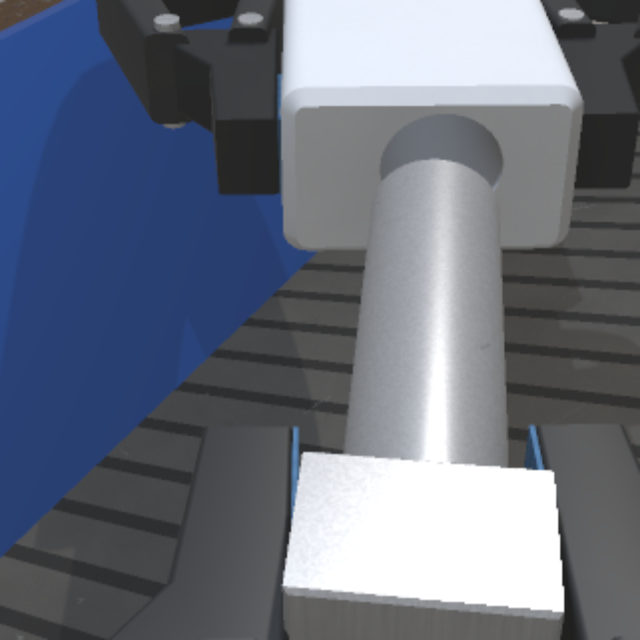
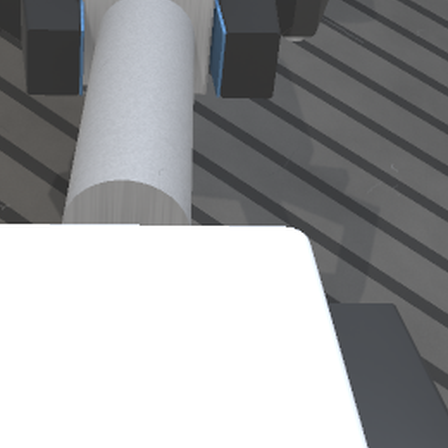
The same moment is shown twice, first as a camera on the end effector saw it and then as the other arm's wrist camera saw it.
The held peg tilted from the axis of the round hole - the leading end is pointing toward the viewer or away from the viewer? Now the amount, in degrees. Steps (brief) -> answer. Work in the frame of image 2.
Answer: Leading end at (125, 231)
50 mm back along its center line: (144, 56)
If it were straight, that would be at (113, 43)
The difference has a component of 13.5 px away from the viewer
At about 4.42 px/mm, that's 13.5 / 4.42 = 3.1 mm
Its back end leans asin(3.1 / 50) = 4° that way, so its leading end points toward the viewer
Answer: toward, 4 deg
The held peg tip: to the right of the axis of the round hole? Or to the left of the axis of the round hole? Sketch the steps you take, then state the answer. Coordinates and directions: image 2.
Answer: Leading end at (125, 231), round hole at (114, 285)
Gap along the axis ≈ 11.2 mm
Pushed straight in, it lands at (129, 289)
Its miss has a component of 14.7 px to the right
Scale that way ≈ 7.33 px/mm
Offset = 14.7 / 7.33 = 2.0 mm
Answer: right
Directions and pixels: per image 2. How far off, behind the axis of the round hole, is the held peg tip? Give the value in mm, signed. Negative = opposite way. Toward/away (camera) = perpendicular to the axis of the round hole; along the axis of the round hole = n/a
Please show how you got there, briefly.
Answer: Image 2: leading end at (125, 231), round hole at (114, 285)
Image 1: leading end at (435, 212), round hole at (441, 167)
Let g be the gap along the axis, d the offset away from image 2's camera, and s the offset to the right in image 2
s ≈ 2.0 mm
In image 2 it looks 7.6 mm out along the axis: 0.73 g - 0.69 d + 0.01 s = 7.6
In image 1 it looks 6.2 mm out along the axis: 0.54 g + 0.81 d - 0.24 s = 6.2
Solving: g = 11.2 mm, d = 0.8 mm
Answer: 0.8
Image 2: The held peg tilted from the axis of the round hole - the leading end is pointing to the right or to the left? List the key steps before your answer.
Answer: Leading end at (125, 231)
50 mm back along its center line: (144, 56)
If it were straight, that would be at (113, 43)
The difference has a component of 30.2 px to the right
At about 5.33 px/mm, that's 30.2 / 5.33 = 5.7 mm
Its back end leans asin(5.7 / 50) = 7° that way, so its leading end points to the left
Answer: left
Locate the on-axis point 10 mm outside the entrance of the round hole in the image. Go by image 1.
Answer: (448, 203)
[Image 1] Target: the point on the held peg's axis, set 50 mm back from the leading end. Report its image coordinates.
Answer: (424, 483)
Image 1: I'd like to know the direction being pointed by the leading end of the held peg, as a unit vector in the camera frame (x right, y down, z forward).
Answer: [0.11, -0.53, 0.84]
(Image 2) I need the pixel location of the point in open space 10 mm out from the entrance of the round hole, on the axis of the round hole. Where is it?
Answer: (112, 234)
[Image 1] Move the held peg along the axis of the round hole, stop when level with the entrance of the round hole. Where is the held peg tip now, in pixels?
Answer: (428, 171)
